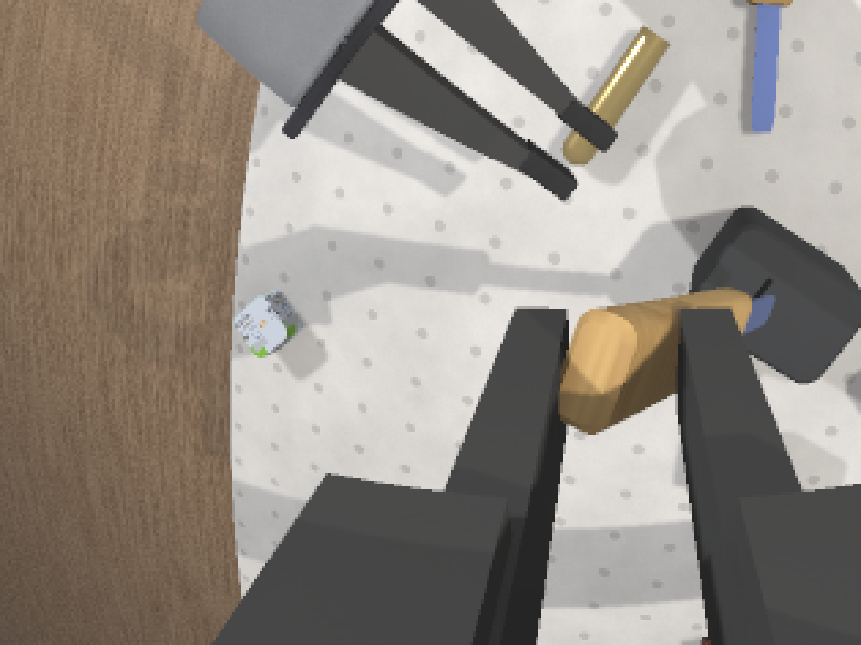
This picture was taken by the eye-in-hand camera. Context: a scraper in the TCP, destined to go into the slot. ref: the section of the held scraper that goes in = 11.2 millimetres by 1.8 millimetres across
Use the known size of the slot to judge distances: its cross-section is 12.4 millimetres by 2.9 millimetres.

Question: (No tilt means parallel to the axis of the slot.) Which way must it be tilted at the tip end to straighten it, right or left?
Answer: left
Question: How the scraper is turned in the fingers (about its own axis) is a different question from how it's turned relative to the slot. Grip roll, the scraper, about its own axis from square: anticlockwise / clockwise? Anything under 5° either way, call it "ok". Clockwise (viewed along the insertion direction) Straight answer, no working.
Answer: Clockwise
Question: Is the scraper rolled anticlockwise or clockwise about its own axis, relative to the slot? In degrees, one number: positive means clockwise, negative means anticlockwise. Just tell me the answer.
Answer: -19
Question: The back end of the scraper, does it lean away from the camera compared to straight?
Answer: No
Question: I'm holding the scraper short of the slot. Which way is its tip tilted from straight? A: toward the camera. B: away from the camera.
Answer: B
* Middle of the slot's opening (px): (762, 290)
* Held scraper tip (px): (770, 307)
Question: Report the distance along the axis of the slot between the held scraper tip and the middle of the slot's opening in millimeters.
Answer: Hard to tell from this far: roughly 15 to 44 mm. A closer look would settle it.
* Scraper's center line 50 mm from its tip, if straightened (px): (782, 357)
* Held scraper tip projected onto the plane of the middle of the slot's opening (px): (765, 286)
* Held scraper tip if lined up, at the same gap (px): (766, 312)
